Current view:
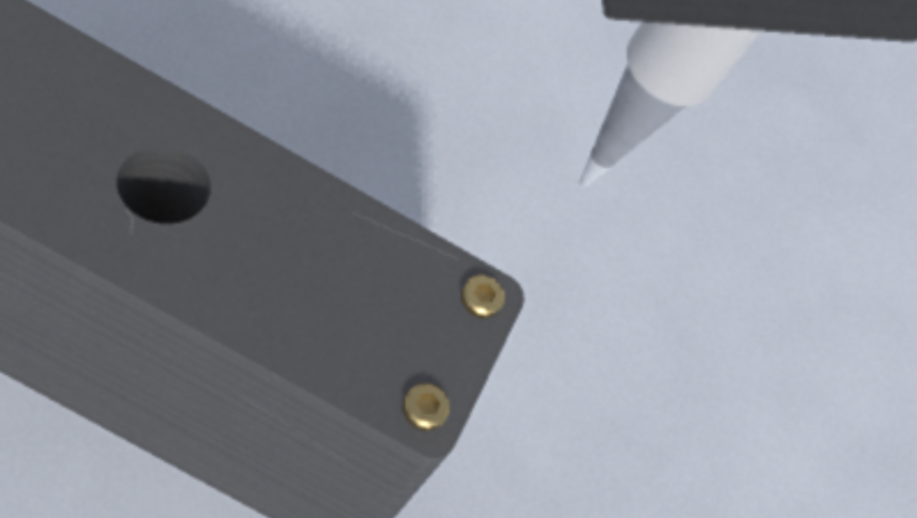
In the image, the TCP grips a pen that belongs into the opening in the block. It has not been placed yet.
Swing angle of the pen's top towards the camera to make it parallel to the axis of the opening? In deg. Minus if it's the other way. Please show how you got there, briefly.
Lower end at (583, 183)
20 mm back along its center line: (658, 82)
If it were straight, that would be at (658, 82)
The difference has a component of 0.0 px further from the camera
At about 7.27 px/mm, that's 0.0 / 7.27 = 0.0 mm
Its top leans asin(0.0 / 20) = 0° that way
Answer: 0
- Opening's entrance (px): (164, 184)
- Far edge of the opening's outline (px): (185, 151)
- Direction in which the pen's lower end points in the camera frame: [-0.39, 0.54, 0.75]
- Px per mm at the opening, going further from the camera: 7.0
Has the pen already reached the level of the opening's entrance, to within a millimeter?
No
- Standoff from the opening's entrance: 35.1 mm
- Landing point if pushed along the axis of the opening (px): (482, 318)
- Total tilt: 0°
